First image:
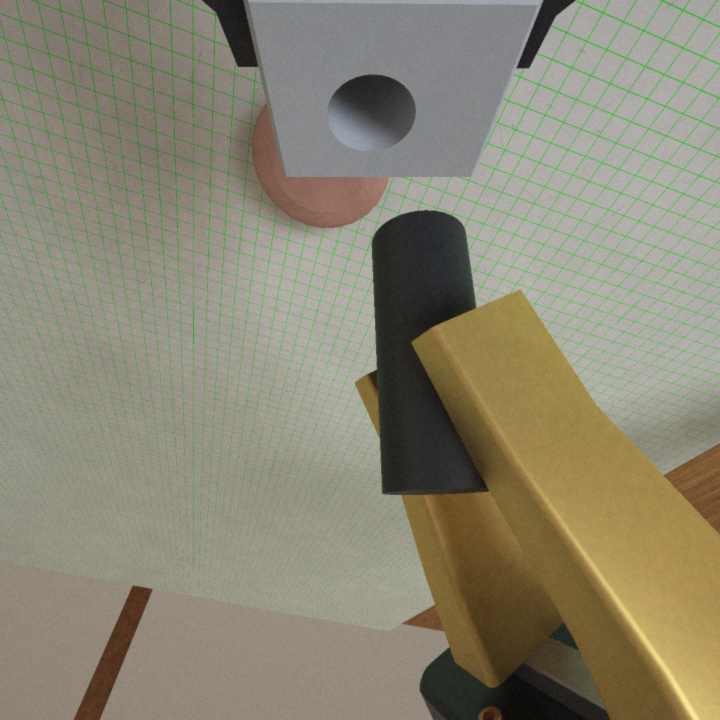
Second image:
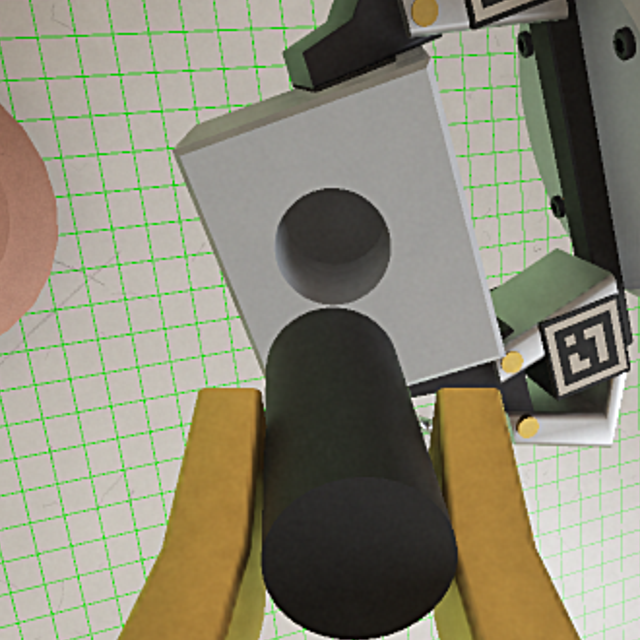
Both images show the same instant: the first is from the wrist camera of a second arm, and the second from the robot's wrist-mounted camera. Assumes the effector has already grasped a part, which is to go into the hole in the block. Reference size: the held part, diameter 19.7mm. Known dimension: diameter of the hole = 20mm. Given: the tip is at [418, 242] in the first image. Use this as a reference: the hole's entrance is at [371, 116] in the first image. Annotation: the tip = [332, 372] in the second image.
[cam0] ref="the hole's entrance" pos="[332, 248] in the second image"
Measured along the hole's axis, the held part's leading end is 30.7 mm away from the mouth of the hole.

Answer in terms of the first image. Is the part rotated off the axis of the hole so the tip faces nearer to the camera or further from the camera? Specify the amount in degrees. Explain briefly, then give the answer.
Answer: If it were straight, the part would be seen about 58° from end-on
It's seen about 54° from end-on
Its tail end leans 58 - 54 = 4° nearer to the camera, so its tip points further from the camera
Answer: 4 degrees further
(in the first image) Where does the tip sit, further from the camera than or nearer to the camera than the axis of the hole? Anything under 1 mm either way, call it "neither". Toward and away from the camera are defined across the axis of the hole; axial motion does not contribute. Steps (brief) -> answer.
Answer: The first image: tip at [418, 242], hole at [371, 116]
The second image: tip at [332, 372], hole at [332, 248]
Let g be the gap along the axis, d the offset away from the first image's camera, and s the offset to the right in the first image
s ≈ 8.9 mm
In the first image it looks 23.3 mm out along the axis: 0.68 g + 0.73 d - 0.05 s = 23.3
In the second image it looks 0.9 mm across the axis (right is positive): -0.87 d + 0.49 s = 0.9
Solving: g = 30.6 mm, d = 4.0 mm
Answer: further
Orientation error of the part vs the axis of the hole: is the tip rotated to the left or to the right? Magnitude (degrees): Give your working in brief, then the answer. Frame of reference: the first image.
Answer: Tip at [418, 242]
50 mm back along its center line: [440, 491]
If it were straight, that would be at [434, 491]
The difference has a component of 5.2 px to the right
At about 5.9 px/mm, that's 5.2 / 5.9 = 0.9 mm
Its tail end leans asin(0.9 / 50) = 1° that way, so its tip points to the left
Answer: 1 degree left
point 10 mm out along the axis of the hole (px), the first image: [372, 152]
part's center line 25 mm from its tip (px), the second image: [343, 448]
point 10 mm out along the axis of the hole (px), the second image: [331, 265]
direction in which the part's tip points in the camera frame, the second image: [-0.07, -0.51, 0.86]
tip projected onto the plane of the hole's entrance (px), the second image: [335, 303]
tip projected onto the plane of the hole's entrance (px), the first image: [410, 127]
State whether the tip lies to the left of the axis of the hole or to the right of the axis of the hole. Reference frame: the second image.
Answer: right
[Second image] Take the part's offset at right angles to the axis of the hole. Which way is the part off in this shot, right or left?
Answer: It's off to the right.
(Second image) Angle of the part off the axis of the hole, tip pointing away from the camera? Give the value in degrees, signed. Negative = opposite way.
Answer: 1
